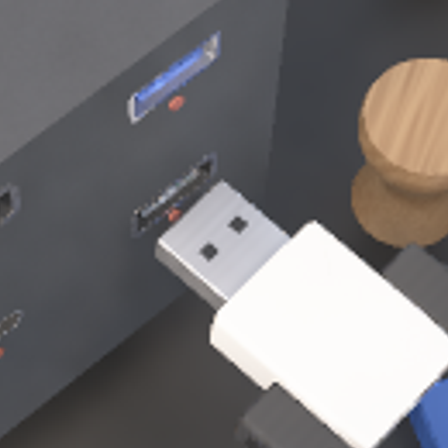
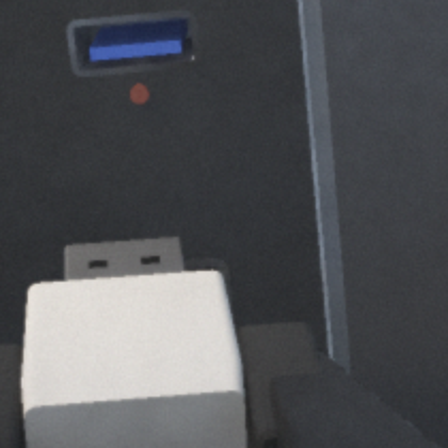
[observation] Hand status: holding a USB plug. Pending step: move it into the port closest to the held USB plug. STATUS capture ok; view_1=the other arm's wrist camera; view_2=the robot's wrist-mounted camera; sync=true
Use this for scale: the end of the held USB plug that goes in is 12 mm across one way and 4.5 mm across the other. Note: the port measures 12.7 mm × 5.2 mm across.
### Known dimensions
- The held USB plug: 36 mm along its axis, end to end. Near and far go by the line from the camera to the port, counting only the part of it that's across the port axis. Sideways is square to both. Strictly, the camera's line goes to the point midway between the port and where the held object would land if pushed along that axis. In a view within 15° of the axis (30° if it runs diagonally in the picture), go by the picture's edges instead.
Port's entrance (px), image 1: [174, 195]
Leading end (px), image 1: [187, 216]
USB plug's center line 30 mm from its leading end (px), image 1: [370, 374]
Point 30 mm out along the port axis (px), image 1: [332, 357]
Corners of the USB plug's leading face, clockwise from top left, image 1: [156, 239], [221, 177], [217, 194], [153, 255]
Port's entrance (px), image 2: [163, 293]
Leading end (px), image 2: [124, 259]
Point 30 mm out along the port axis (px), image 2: [140, 415]
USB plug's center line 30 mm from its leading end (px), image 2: [134, 400]
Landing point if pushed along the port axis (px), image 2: [129, 240]
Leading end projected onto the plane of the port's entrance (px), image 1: [156, 185]

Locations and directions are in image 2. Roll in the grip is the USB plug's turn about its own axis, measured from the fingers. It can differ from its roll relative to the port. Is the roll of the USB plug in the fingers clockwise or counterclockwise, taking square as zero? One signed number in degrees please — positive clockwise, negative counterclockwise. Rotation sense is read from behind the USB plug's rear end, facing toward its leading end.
0

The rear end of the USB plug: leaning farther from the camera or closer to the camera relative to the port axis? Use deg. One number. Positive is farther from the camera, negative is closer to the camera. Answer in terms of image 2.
2

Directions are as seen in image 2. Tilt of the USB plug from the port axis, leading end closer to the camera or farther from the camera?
Closer

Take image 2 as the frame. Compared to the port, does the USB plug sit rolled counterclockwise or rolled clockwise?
Clockwise

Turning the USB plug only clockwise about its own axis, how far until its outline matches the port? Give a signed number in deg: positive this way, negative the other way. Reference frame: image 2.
-3

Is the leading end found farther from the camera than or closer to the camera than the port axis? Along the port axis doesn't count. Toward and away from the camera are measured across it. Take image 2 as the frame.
Closer

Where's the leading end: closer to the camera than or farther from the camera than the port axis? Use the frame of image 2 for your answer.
Closer

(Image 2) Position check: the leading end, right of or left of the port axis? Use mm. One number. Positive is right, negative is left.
-4.9

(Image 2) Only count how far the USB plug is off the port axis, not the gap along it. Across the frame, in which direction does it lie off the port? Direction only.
left

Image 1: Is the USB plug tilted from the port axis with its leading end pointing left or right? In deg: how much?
Left, 5 degrees

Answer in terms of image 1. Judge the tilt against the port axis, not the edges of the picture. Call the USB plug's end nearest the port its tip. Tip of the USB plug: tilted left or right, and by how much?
Left by 5°
